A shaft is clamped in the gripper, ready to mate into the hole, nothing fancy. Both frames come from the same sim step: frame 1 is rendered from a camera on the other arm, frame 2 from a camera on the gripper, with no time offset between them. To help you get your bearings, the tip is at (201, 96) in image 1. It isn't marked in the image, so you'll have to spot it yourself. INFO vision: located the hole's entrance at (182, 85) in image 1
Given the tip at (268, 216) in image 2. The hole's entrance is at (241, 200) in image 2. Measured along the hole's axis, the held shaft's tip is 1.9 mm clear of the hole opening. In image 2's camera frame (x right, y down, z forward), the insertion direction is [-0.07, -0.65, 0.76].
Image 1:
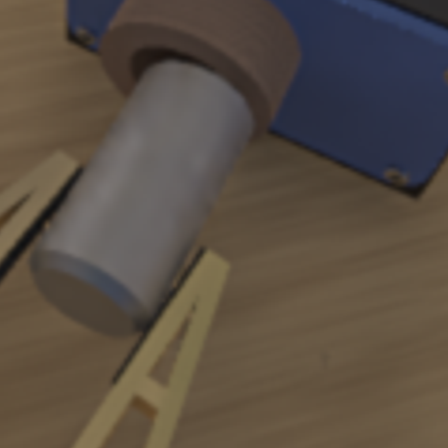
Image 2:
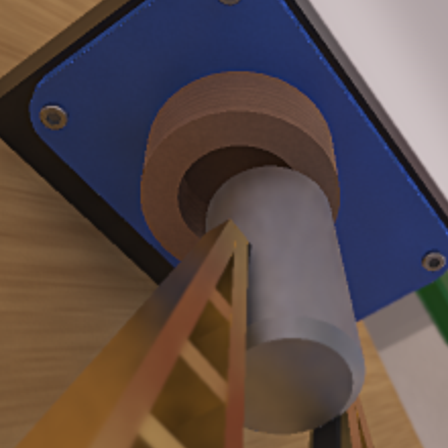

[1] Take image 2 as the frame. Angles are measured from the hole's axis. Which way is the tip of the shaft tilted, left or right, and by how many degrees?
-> Left, 2 degrees
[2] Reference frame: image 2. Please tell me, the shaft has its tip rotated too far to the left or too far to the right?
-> Too far to the left.
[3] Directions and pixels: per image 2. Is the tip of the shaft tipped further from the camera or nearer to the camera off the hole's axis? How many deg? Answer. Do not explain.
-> 3 degrees further
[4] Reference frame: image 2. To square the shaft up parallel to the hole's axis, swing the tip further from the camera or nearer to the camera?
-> Nearer
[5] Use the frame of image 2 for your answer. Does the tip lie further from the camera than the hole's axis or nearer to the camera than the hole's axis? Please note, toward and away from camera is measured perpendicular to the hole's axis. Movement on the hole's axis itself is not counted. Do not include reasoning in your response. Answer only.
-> Further
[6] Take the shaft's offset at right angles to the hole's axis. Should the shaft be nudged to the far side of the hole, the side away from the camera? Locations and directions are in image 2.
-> No
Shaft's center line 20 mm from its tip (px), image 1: (151, 183)
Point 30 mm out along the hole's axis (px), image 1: (108, 222)
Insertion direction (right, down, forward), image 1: [0.44, -0.71, 0.55]
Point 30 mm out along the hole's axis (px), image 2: (241, 314)
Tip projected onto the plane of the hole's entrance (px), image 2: (268, 209)
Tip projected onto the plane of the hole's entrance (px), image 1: (206, 88)
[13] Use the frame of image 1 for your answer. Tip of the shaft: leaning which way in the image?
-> Right
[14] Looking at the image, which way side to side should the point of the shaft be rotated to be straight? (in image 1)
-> Left
